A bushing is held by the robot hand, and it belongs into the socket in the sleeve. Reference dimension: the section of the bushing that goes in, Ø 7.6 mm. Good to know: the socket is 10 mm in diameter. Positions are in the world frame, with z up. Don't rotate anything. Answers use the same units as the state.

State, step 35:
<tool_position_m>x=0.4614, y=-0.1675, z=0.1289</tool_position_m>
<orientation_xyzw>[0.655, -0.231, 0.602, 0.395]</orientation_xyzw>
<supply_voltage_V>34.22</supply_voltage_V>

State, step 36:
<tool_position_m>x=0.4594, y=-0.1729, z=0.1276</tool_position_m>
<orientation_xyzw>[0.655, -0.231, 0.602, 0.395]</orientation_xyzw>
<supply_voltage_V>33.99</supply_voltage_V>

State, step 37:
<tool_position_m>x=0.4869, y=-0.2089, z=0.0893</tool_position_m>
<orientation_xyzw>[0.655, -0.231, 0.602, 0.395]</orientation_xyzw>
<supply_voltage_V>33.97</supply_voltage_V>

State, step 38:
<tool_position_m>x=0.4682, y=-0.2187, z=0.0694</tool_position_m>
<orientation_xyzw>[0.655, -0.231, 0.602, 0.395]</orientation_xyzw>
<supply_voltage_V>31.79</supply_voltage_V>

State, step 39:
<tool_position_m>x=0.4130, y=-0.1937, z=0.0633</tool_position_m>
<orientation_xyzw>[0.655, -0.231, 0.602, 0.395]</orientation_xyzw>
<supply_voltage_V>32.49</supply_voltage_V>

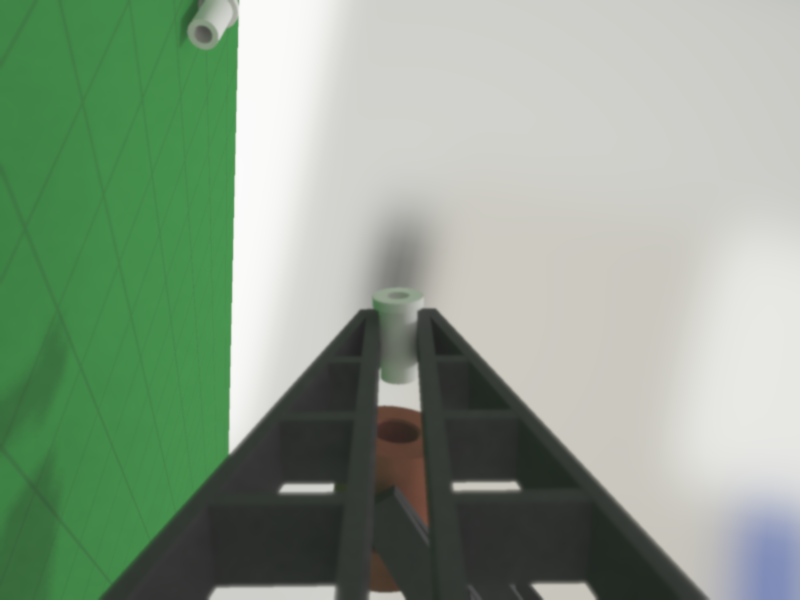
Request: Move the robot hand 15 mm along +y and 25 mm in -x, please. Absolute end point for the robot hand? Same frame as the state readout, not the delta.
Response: x=0.3880, y=-0.1787, z=0.0633
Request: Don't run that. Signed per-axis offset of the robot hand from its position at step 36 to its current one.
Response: x=-0.0464, y=-0.0208, z=-0.0643
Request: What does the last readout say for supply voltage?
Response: 32.49 V
